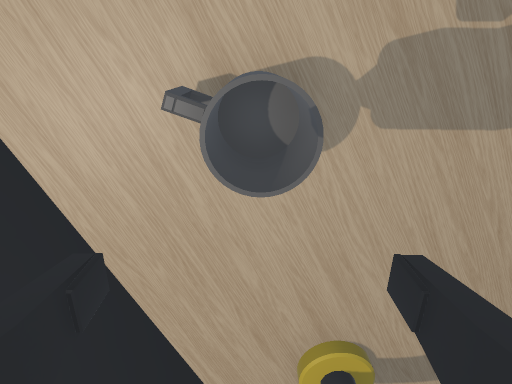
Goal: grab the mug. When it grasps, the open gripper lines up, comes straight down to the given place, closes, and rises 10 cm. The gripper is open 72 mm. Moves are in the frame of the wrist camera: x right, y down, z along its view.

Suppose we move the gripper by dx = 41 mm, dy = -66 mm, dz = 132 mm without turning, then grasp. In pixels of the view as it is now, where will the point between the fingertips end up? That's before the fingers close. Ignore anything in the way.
(315, 123)

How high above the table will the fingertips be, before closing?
70 mm

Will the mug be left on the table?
No.

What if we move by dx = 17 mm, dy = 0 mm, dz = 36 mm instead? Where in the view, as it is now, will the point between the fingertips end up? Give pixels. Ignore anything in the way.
(296, 247)

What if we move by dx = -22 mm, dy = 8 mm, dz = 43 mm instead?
(193, 265)

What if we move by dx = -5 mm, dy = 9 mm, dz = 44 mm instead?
(238, 268)
